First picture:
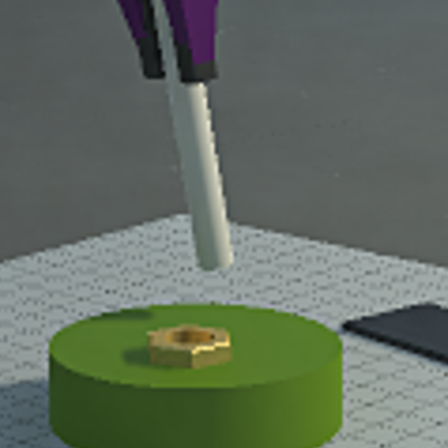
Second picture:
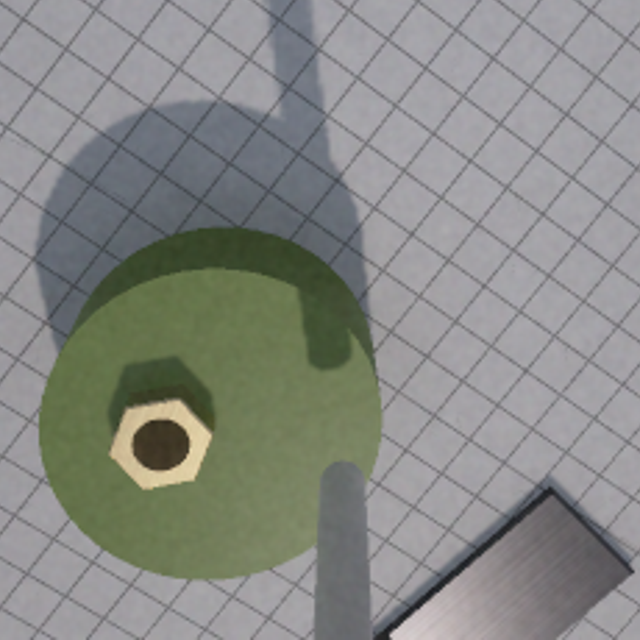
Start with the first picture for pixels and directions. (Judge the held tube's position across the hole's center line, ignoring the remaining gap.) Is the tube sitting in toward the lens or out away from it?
out
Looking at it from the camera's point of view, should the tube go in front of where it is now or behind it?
front
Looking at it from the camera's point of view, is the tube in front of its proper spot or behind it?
behind
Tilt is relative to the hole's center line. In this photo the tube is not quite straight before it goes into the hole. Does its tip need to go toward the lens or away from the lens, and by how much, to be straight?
Toward the lens, 2°
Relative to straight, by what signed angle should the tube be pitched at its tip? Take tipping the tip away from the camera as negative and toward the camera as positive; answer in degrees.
+2°
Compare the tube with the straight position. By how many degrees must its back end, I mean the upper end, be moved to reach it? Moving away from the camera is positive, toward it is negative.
+2°
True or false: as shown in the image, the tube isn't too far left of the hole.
True
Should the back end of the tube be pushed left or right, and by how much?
Right, 9°
